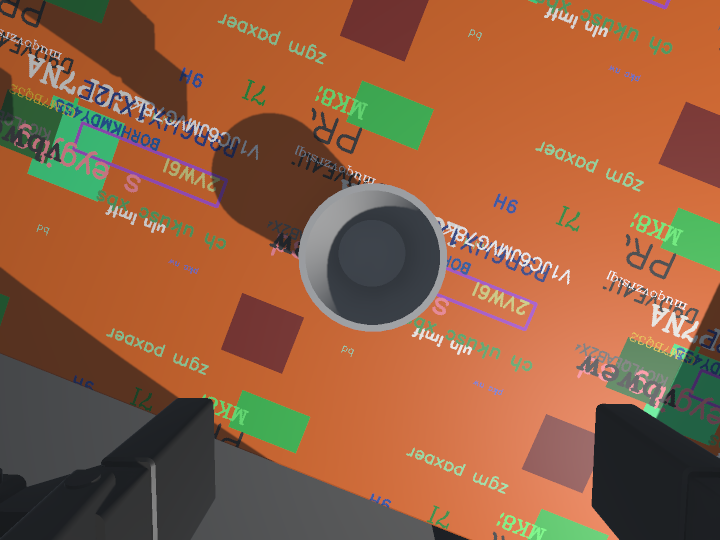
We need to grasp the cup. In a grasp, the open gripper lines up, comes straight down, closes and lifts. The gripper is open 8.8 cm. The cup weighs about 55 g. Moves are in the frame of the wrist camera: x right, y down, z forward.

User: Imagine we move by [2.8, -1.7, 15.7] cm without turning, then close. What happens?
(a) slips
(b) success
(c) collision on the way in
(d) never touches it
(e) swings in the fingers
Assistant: c

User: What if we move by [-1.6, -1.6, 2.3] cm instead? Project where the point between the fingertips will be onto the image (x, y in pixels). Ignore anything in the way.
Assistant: [338, 361]

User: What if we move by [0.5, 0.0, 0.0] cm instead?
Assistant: [423, 453]
